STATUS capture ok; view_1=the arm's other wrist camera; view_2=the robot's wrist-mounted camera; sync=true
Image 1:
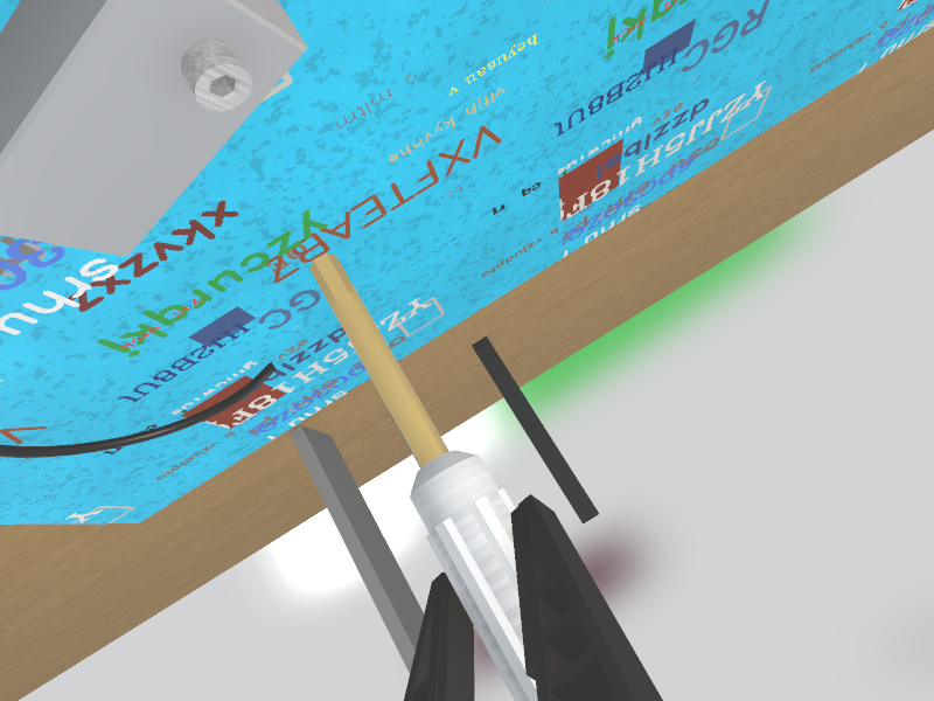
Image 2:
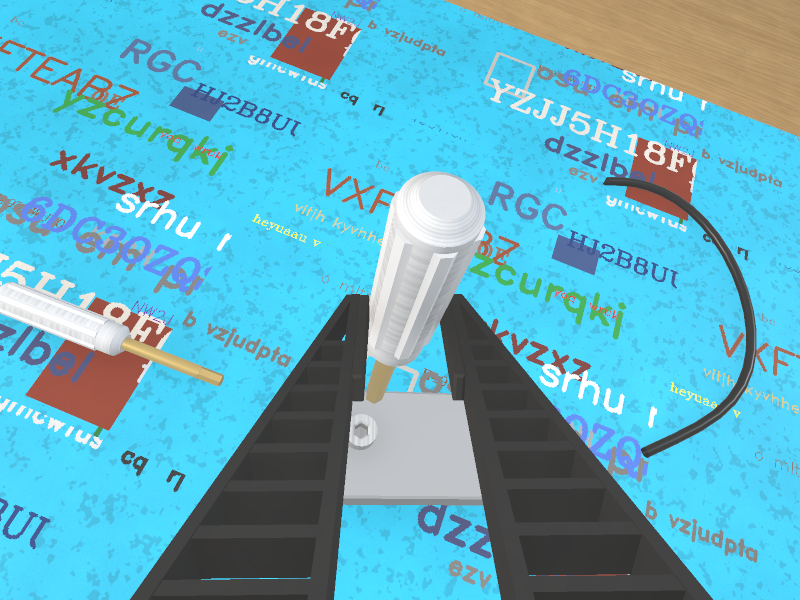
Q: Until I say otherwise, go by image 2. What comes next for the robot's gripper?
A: It's lined up and straight, so push it straight in.
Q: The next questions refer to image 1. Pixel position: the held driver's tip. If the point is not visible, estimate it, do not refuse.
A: (322, 261)
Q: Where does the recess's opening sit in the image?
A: (224, 88)
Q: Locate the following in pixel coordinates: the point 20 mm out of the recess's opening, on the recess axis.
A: (261, 154)
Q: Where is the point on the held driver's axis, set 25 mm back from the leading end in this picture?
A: (381, 365)
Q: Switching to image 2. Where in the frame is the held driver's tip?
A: (373, 395)
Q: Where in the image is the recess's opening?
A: (361, 430)
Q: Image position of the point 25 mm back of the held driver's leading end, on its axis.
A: (383, 370)
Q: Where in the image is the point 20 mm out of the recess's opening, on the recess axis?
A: (366, 417)
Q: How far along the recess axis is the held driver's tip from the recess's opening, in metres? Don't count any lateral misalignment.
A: 0.0489 m
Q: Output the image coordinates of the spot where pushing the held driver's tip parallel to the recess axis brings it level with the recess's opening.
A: (361, 429)
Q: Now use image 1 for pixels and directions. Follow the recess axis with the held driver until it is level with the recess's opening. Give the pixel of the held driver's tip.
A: (224, 88)
